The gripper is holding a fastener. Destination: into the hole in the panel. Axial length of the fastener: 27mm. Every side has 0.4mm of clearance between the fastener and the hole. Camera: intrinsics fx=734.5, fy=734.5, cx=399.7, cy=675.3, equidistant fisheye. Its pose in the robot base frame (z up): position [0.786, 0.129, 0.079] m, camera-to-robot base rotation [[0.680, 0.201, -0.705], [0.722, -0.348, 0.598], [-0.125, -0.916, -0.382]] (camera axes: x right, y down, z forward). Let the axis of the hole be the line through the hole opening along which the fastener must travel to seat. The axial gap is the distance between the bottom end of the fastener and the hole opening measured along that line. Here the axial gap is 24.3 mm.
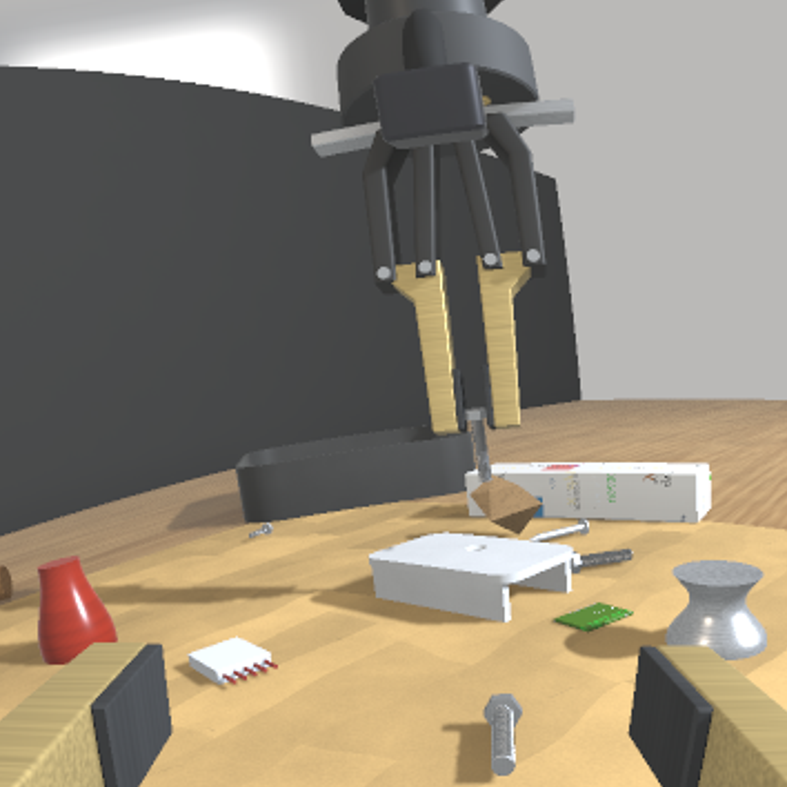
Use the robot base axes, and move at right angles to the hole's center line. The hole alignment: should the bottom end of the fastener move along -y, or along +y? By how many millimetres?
-y, 6 mm
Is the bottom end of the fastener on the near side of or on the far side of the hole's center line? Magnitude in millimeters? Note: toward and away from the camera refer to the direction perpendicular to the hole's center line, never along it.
Can't tell exactly from this view: probably between 0 mm and 15 mm to the far side. A closer look or another angle would help.
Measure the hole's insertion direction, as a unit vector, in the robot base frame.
[0.00, 0.00, -1.00]
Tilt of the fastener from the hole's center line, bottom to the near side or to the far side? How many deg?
Unclear from this view: probably between 17° to the near side and 15° to the far side. I'd look again from closer, or from another side.
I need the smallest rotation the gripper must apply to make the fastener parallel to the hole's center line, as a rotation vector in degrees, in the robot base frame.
[-5, -2, 0]
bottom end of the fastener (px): (485, 480)
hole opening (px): (476, 547)
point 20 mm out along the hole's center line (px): (471, 494)
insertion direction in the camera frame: [0.12, 0.92, 0.38]
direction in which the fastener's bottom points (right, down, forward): [0.17, 0.87, 0.46]
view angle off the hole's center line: 77°
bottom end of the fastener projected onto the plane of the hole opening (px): (492, 544)
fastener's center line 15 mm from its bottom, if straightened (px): (481, 440)
